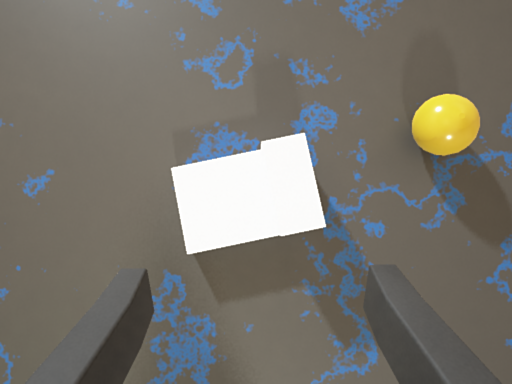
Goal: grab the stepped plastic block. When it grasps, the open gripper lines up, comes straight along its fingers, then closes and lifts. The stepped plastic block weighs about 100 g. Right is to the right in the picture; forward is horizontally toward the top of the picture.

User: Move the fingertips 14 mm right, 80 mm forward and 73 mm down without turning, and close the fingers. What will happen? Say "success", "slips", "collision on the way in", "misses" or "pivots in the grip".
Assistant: misses

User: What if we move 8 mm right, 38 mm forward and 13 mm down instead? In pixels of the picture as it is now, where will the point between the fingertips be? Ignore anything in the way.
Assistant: (278, 184)

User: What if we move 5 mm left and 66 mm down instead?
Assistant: (249, 267)
